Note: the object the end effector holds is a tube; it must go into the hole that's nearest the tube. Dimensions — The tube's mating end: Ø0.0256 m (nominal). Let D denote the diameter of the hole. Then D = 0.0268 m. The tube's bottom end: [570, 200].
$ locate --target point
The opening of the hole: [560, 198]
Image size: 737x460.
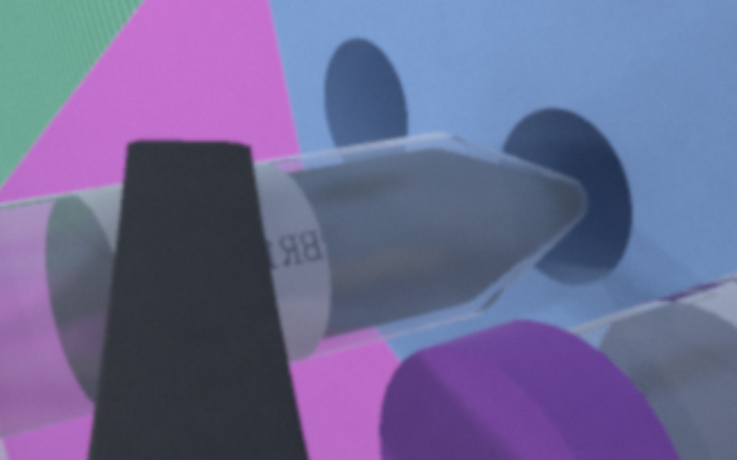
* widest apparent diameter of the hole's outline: 182 px
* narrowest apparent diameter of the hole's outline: 129 px
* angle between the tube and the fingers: 63.8 degrees
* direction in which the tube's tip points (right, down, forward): [0.89, -0.18, 0.41]
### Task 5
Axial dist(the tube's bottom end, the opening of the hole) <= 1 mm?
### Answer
yes
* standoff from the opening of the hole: 0.4 mm
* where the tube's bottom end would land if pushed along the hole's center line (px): [572, 199]
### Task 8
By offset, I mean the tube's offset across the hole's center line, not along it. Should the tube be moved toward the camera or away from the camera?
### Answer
away from the camera
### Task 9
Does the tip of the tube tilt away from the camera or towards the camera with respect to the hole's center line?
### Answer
away
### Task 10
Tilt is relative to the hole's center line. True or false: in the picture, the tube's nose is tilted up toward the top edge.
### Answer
False
